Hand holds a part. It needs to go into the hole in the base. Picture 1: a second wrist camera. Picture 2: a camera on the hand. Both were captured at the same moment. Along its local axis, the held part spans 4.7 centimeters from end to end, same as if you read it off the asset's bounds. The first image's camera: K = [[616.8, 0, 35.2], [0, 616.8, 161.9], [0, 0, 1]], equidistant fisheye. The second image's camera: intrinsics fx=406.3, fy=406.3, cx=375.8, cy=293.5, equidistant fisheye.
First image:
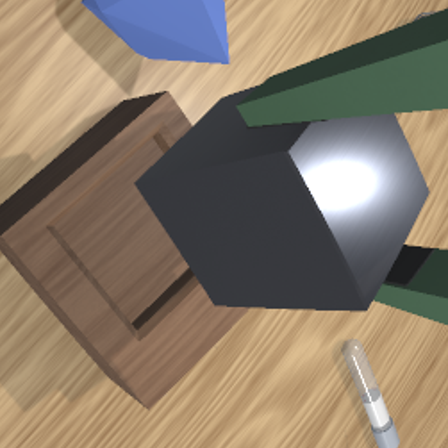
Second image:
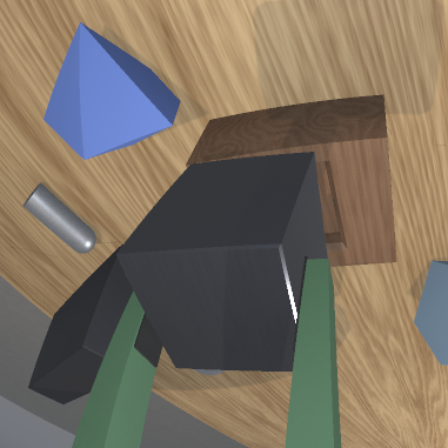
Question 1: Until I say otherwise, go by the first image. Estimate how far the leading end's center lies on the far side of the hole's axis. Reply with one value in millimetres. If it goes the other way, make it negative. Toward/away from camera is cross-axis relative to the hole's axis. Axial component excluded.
9.7
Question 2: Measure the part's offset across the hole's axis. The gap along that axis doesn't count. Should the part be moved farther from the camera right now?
No
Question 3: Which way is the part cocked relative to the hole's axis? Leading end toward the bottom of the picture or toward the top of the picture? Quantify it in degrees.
Down, 10.2°
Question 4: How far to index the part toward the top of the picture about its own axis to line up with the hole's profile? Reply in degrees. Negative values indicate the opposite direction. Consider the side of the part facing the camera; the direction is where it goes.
-3.0
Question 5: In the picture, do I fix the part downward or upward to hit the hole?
Fix it downward in the picture.
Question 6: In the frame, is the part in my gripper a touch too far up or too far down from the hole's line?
up
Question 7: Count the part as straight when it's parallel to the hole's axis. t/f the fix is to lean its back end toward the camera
true
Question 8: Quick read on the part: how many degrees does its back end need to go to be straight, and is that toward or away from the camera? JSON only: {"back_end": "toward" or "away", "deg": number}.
{"back_end": "toward", "deg": 8.2}
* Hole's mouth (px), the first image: [152, 233]
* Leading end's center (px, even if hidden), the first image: [218, 199]
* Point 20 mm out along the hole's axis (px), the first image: [189, 242]
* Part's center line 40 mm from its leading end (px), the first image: [345, 179]
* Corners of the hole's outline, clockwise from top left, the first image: [55, 226], [162, 131], [235, 238], [140, 332]
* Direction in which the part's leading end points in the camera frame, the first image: [-0.44, 0.15, 0.89]
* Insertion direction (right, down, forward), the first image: [-0.28, 0.00, 0.96]
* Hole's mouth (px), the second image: [280, 214]
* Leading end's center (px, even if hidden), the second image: [261, 212]
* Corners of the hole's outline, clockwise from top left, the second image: [213, 181], [324, 165], [341, 246], [247, 254]
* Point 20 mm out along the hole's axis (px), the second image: [272, 256]
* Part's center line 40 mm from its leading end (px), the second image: [223, 299]
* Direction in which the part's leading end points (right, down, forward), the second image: [0.01, -0.66, 0.75]
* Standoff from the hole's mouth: 14.6 mm
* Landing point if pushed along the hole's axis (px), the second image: [269, 183]
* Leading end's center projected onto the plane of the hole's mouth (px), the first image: [189, 196]
